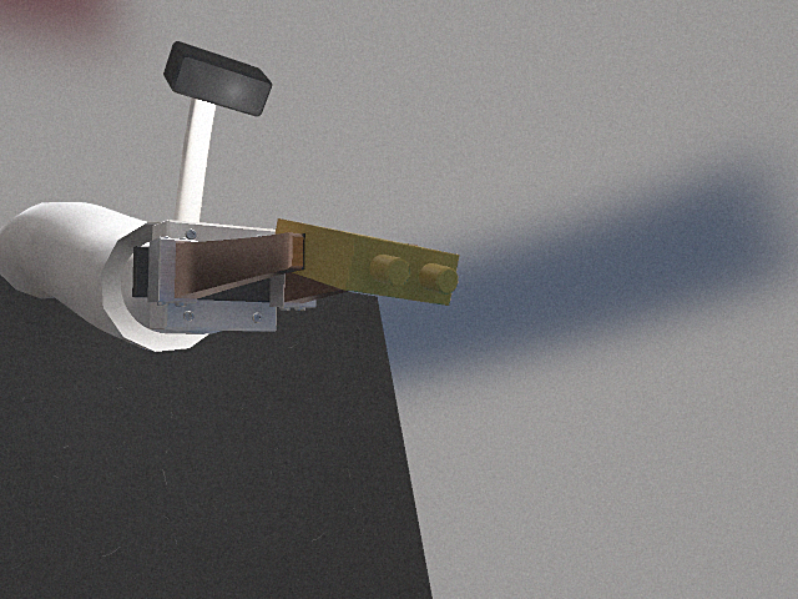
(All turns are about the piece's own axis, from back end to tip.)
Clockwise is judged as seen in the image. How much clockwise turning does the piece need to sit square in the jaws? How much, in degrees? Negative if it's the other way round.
-4.9
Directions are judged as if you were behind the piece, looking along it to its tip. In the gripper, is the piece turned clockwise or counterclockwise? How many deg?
4.9 degrees counterclockwise
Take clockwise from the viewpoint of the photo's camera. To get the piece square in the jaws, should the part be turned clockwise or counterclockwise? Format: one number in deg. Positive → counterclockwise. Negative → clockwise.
4.9
